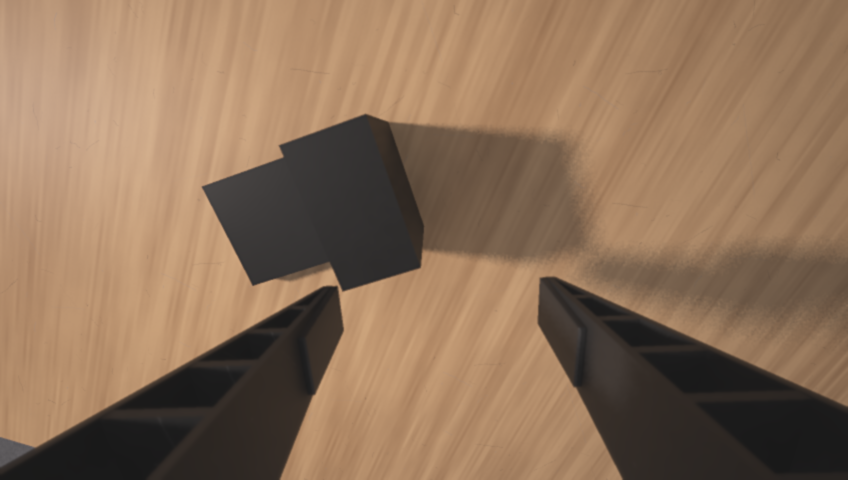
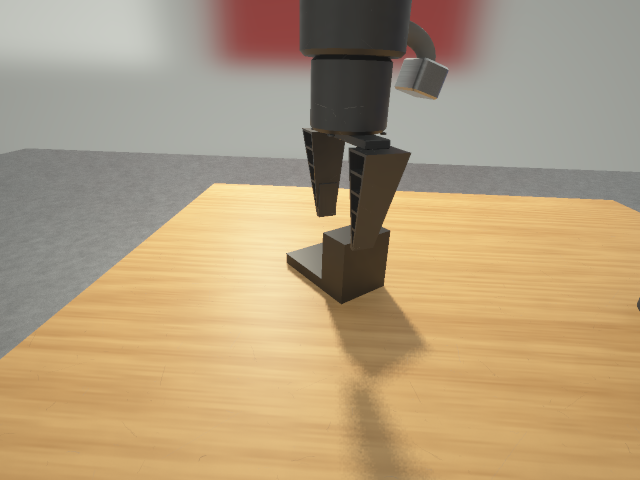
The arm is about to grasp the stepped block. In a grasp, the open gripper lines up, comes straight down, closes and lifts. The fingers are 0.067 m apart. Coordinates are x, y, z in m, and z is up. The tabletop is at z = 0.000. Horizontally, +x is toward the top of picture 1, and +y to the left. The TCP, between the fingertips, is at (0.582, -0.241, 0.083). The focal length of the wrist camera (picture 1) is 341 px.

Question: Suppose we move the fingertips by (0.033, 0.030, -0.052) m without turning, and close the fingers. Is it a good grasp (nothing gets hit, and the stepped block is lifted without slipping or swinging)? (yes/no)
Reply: yes
